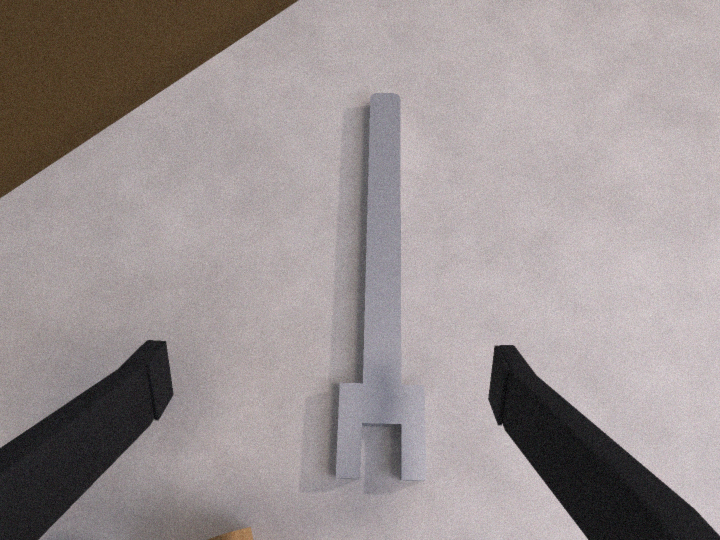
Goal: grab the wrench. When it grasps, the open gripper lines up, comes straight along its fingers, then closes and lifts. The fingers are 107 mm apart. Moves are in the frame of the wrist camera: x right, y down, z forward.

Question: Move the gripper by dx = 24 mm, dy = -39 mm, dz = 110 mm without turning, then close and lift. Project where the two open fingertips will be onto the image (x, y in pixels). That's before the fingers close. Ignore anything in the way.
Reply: (287, 258) and (484, 260)

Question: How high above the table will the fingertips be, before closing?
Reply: 14 mm

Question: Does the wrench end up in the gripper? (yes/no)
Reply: yes

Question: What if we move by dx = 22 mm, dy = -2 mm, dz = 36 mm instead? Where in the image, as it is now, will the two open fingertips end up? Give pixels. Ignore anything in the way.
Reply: (258, 347) and (523, 351)

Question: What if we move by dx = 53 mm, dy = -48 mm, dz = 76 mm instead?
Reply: (338, 237) and (562, 240)

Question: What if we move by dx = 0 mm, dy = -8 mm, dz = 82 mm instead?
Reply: (230, 320) and (449, 323)

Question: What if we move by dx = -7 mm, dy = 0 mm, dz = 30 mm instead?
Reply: (180, 353) and (454, 357)
